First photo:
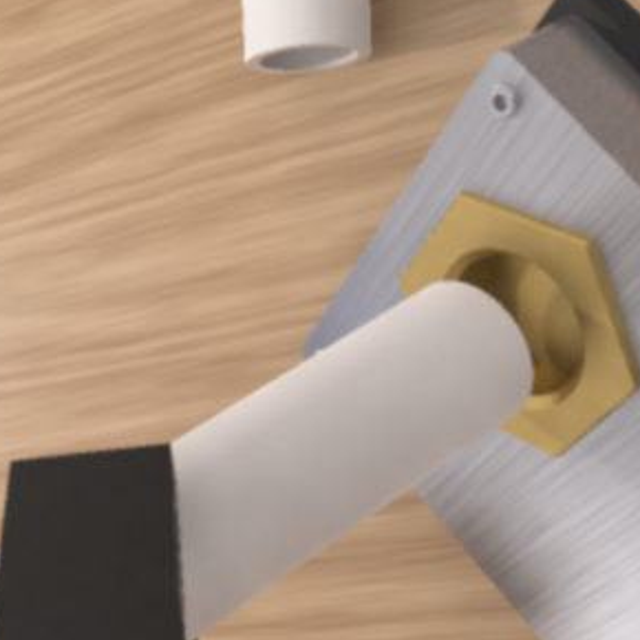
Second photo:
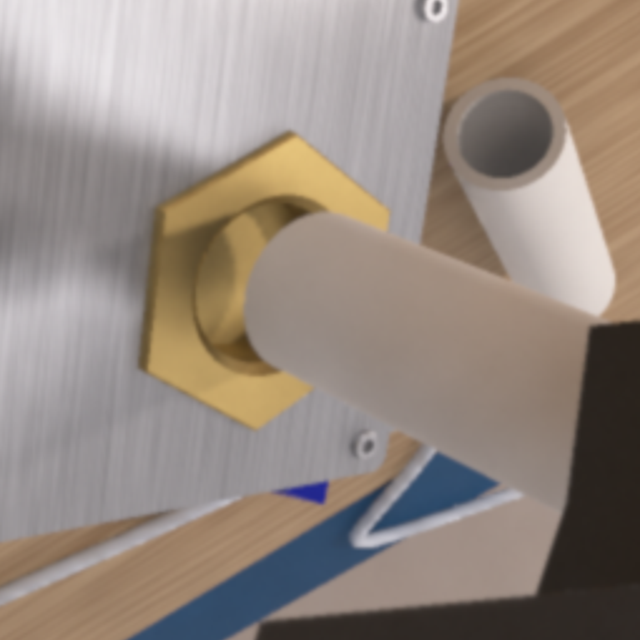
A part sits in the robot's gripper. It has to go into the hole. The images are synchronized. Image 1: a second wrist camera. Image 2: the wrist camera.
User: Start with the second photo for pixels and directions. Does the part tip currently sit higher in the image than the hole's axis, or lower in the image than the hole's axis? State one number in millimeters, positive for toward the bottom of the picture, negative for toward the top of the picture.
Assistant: -1.5
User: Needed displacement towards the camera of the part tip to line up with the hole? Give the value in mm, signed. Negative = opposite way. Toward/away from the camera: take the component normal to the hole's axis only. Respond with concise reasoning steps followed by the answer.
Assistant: The second photo: tip at (315,293), hole at (276,286)
The first photo: tip at (467,352), hole at (508,330)
Let g be the gap along the axis, d the offset away from the second photo's camera, and s the offset downward in the second photo
s ≈ -1.5 mm
In the second photo it looks 5.2 mm out along the axis: 0.65 g + 0.76 d = 5.2
In the first photo it looks 6.5 mm out along the axis: 0.73 g - 0.14 d - 0.66 s = 6.5
Solving: g = 7.6 mm, d = 0.3 mm
=> +0.3
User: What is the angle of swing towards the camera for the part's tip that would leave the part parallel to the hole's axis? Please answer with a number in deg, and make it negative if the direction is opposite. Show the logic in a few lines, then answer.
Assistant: Tip at (315,293)
30 mm back along its center line: (461,359)
If it were straight, that would be at (461,359)
The difference has a component of 0.0 px further from the camera
At about 5.24 px/mm, that's 0.0 / 5.24 = 0.0 mm
Its rear end leans asin(0.0 / 30) = 0° that way
=> 0
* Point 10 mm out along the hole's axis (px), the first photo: (465,359)
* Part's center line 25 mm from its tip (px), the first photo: (353,427)
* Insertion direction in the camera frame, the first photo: [0.78, -0.48, 0.41]
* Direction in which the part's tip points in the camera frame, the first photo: [0.78, -0.48, 0.41]
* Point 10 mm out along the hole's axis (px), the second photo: (320,307)
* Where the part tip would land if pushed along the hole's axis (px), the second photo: (282,278)
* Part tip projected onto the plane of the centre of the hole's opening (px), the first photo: (500,331)
